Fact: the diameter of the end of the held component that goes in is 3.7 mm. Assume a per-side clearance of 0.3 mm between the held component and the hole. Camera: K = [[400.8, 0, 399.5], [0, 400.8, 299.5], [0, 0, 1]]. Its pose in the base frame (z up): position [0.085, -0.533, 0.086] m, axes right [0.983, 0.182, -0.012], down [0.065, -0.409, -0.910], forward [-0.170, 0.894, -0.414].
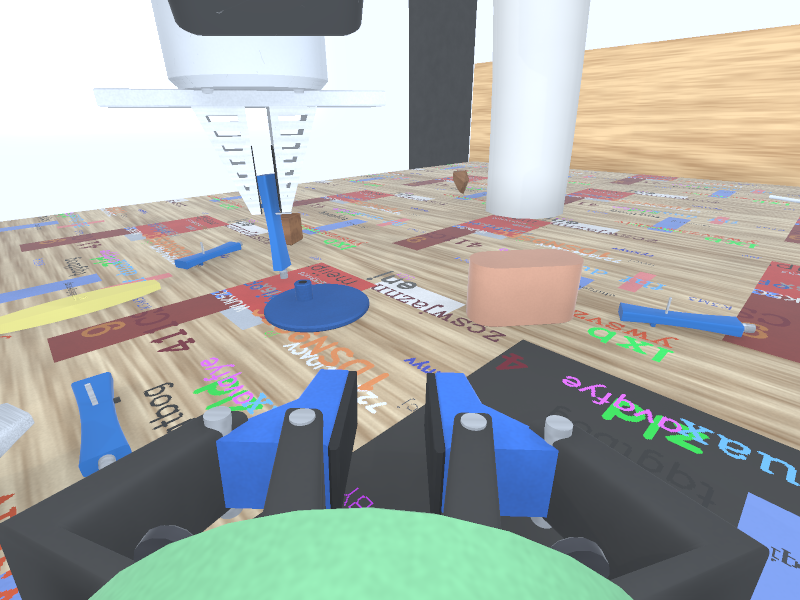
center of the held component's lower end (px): (284, 277)
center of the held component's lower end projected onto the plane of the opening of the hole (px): (285, 281)
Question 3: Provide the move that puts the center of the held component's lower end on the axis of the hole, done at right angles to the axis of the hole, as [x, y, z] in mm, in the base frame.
[9.1, 0.7, 0.0]
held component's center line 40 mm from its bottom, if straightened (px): (272, 195)
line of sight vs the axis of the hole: 69°
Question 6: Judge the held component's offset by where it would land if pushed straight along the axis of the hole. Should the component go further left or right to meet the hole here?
right
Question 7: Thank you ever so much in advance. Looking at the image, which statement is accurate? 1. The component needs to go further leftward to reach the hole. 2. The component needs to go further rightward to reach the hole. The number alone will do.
2
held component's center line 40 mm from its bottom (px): (269, 195)
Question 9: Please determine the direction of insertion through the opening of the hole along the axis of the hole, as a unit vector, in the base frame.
[0.00, 0.00, -1.00]
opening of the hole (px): (302, 282)
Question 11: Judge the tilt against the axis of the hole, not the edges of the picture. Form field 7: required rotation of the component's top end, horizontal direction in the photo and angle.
Right, 2°
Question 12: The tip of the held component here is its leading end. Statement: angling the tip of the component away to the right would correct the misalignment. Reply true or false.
false
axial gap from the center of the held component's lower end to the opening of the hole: 2.0 mm
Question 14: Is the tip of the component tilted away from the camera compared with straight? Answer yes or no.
no
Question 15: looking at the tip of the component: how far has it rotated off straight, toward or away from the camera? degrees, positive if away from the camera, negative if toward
-3°
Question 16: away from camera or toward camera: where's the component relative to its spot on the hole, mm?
away from camera, 3.4 mm
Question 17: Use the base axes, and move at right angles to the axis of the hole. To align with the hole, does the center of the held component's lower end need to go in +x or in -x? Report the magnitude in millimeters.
+x, 9.1 mm
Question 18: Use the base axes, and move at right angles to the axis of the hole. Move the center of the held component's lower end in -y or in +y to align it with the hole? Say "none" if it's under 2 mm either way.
none
